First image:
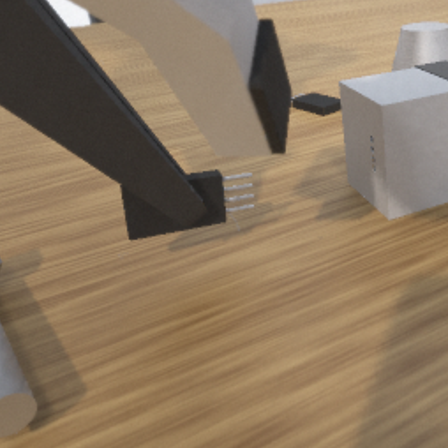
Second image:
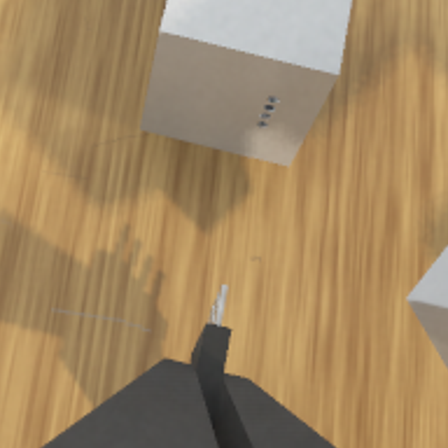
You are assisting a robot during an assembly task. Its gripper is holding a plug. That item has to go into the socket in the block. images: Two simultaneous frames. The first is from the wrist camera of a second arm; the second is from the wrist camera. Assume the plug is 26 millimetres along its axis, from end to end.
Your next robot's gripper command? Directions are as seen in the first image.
Tilt the plug's rear end 4 degrees toward the bottom of the picture and 2 degrees away from the viewer, pivoting on its tip. Move the plug 1.6 mm toward the top of the picture and 2.1 mm toward the viewer. Then slide it straight in.
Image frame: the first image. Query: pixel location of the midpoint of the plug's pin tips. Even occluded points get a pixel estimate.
(252, 190)
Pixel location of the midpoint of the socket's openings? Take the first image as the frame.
(372, 153)
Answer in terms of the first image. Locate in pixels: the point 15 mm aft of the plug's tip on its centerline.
(180, 203)
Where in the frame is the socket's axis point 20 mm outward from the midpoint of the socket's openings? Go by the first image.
(292, 173)
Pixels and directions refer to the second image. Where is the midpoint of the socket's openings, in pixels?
(267, 112)
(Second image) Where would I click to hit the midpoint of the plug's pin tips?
(219, 297)
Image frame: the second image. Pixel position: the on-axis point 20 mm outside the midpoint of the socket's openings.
(243, 234)
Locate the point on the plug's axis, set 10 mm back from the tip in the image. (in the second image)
(206, 363)
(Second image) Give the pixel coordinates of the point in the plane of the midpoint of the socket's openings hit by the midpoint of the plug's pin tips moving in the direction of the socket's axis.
(256, 118)
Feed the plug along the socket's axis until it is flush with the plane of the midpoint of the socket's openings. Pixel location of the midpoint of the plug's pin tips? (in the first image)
(371, 161)
